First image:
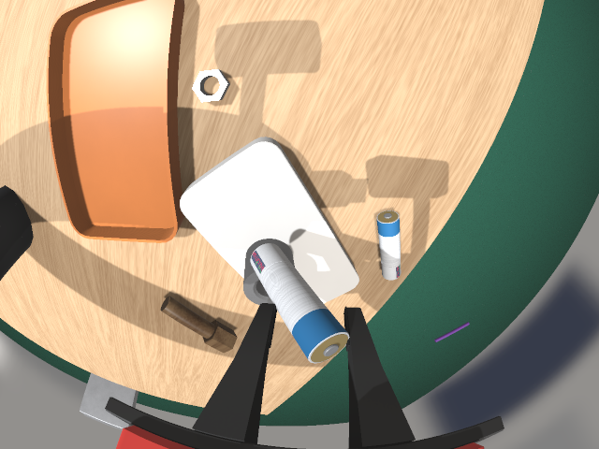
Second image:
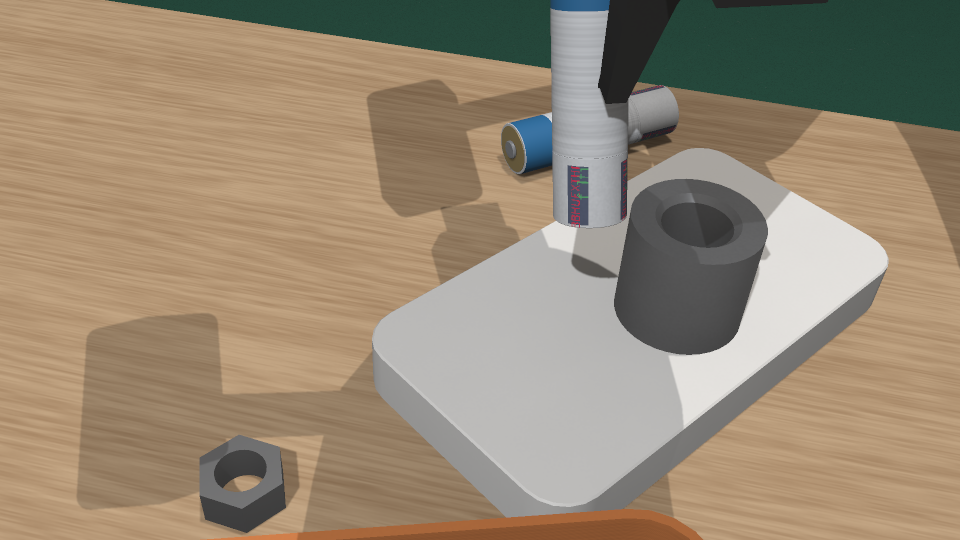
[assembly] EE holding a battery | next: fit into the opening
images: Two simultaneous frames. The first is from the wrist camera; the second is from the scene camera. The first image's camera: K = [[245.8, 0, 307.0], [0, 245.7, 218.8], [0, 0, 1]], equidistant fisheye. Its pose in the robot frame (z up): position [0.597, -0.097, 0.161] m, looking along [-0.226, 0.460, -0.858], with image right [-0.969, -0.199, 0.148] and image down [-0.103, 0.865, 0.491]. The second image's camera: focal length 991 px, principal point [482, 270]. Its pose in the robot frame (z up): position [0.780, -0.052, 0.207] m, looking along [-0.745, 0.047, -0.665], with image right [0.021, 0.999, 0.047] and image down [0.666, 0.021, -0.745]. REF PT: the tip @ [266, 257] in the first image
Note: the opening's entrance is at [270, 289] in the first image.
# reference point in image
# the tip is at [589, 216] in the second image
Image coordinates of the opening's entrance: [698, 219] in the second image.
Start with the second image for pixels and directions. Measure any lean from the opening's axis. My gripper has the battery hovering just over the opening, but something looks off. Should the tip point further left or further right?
Further left.
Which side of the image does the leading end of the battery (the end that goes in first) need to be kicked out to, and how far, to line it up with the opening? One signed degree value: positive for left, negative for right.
9°
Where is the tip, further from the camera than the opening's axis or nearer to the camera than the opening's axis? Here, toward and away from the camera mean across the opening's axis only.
Nearer
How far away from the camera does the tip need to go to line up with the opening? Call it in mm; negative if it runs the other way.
14
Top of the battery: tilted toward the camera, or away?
Away
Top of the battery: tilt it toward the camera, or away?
Toward
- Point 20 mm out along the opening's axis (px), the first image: [272, 313]
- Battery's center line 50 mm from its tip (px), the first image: [310, 322]
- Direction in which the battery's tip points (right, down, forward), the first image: [-0.48, -0.43, 0.76]
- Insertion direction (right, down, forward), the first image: [-0.15, -0.49, 0.86]
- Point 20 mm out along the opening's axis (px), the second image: [714, 156]
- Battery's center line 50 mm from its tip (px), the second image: [590, 12]
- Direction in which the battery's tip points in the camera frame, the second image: [0.04, 0.93, 0.38]
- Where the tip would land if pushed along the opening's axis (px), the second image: [587, 231]
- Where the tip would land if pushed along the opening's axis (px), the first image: [265, 251]
